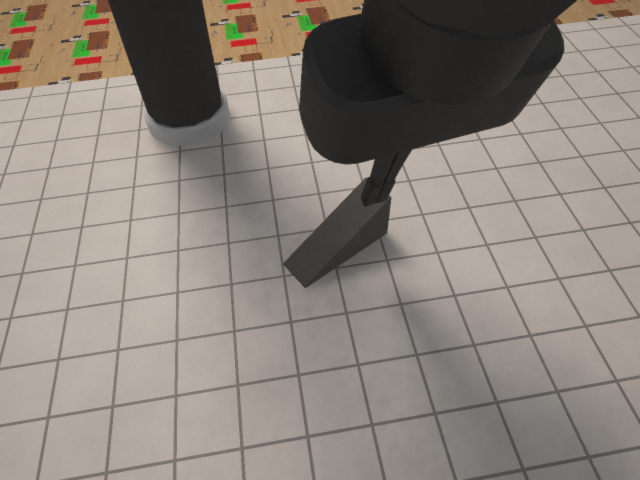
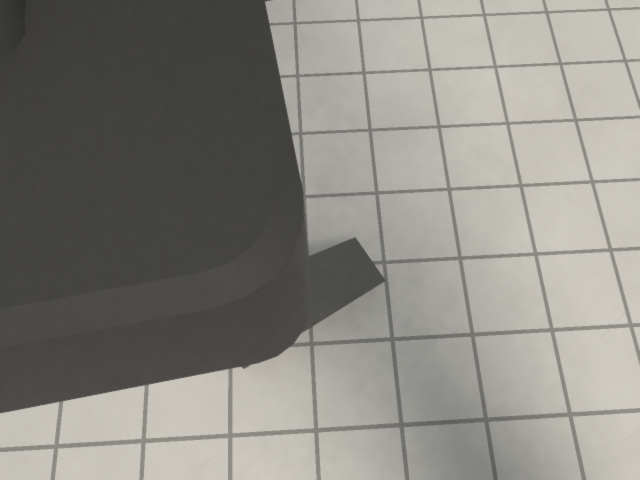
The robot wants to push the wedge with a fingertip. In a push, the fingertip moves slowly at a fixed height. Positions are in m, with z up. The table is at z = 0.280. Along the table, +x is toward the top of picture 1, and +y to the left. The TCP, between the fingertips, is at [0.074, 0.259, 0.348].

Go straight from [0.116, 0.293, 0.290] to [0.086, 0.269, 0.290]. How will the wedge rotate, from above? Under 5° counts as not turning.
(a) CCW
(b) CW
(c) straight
b
